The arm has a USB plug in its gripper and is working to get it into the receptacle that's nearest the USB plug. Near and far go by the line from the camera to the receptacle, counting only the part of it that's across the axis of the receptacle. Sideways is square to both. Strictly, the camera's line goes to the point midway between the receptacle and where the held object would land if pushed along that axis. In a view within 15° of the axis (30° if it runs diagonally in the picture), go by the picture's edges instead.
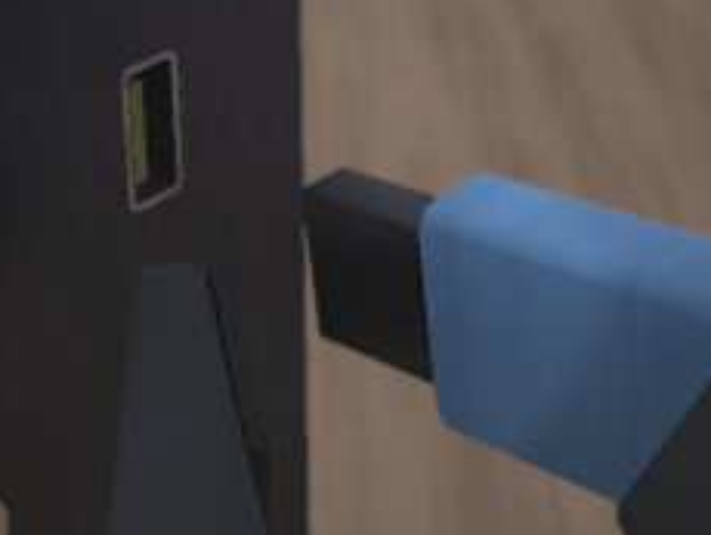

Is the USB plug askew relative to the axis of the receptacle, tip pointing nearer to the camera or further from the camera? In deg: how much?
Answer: 6° further
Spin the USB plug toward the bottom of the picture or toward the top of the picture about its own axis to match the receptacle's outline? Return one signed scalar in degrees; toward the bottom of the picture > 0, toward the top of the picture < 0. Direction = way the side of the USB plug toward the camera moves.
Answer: 0
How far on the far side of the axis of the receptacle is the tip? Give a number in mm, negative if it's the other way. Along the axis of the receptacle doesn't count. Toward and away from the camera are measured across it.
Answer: -4
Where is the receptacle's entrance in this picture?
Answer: (152, 131)
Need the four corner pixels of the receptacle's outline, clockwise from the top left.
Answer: (126, 75), (170, 55), (177, 185), (134, 207)
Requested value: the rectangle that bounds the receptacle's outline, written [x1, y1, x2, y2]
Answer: [126, 55, 177, 207]
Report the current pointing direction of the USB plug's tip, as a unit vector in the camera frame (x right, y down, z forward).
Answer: [-0.62, -0.16, 0.77]
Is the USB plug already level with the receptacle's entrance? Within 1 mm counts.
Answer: No
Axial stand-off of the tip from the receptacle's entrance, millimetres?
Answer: 24 mm
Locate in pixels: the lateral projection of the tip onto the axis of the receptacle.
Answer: (368, 238)
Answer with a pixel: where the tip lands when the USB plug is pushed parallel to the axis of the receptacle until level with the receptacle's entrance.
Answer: (114, 141)
